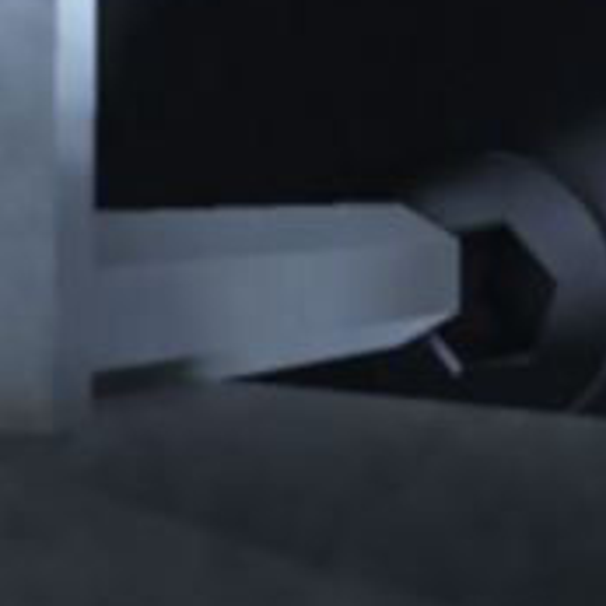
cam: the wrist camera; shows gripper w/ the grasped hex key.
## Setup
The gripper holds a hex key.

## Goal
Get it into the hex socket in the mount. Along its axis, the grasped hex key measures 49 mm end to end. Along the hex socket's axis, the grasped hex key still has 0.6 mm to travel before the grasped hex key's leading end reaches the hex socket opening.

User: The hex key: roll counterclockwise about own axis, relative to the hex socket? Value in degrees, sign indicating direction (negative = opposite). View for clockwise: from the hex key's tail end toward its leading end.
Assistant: 19
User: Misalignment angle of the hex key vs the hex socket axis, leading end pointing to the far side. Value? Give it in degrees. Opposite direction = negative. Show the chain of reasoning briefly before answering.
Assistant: Leading end at [401, 274]
30 mm back along its center line: [172, 299]
If it were straight, that would be at [55, 341]
The difference has a component of 118.4 px to the near side
At about 25.41 px/mm, that's 118.4 / 25.41 = 4.7 mm
Its tail end leans asin(4.7 / 30) = 9° that way, so its leading end points to the far side
Final answer: 9
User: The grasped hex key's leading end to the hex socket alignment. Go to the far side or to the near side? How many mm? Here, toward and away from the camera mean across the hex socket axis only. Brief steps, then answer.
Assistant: Leading end at [401, 274], hex socket at [480, 296]
Gap along the axis ≈ 0.6 mm
Pushed straight in, it lands at [406, 273]
Its miss has a component of 67.9 px to the far side
Scale that way ≈ 21.56 px/mm
Offset = 67.9 / 21.56 = 3.1 mm
Final answer: 3.1 mm to the near side
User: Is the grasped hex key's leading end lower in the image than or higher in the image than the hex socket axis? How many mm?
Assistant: 1.6 mm higher
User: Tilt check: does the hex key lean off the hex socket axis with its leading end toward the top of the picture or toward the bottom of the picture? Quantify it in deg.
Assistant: 1° down
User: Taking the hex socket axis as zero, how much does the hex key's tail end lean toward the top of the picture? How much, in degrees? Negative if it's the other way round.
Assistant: 1
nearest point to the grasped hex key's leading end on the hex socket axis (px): [475, 297]
